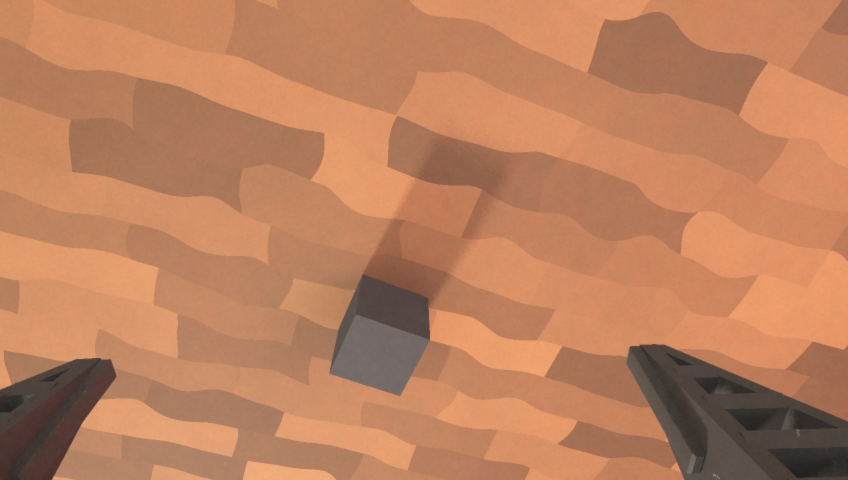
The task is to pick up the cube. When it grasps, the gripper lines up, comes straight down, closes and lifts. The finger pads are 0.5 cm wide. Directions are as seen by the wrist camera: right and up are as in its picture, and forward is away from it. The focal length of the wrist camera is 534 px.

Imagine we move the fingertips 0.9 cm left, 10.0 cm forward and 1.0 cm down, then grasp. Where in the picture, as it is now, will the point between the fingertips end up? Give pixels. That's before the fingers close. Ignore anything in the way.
(373, 329)

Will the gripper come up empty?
No.
